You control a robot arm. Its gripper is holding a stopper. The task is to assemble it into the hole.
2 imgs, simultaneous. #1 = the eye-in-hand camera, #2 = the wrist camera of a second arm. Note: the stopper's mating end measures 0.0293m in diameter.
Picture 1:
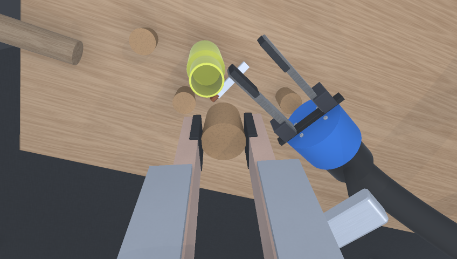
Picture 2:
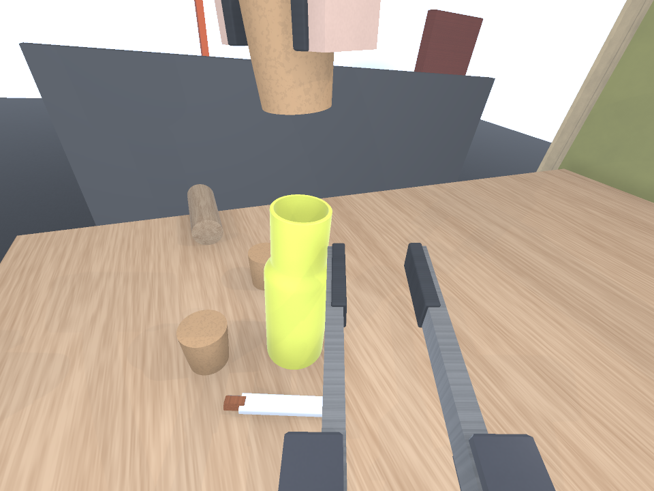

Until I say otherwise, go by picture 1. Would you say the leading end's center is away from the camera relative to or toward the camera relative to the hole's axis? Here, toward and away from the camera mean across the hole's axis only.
away
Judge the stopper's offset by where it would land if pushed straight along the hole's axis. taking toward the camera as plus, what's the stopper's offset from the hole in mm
-15.8 mm
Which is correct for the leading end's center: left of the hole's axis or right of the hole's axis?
right
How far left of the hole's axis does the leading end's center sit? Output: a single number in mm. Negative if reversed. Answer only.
-10.0
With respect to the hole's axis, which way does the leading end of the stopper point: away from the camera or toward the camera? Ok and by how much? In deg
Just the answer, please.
toward, 5.8 degrees
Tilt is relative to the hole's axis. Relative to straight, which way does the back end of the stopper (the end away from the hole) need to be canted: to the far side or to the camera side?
Camera side
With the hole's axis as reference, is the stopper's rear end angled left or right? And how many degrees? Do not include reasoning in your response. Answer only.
left, 4.5 degrees
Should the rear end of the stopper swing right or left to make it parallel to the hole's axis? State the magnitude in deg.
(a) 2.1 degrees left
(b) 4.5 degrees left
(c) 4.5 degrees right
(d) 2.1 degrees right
c
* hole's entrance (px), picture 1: [206, 80]
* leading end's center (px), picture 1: [223, 117]
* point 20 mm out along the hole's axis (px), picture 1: [207, 87]
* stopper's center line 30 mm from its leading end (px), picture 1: [223, 139]
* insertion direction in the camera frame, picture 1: [-0.09, -0.45, 0.89]
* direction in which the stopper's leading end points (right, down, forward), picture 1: [-0.03, -0.54, 0.84]
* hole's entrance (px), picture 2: [301, 208]
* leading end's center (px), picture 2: [297, 106]
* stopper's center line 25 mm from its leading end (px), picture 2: [290, 25]
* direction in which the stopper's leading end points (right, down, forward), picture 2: [0.03, 0.79, 0.61]
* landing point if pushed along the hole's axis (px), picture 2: [293, 225]
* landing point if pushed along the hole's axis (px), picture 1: [219, 95]
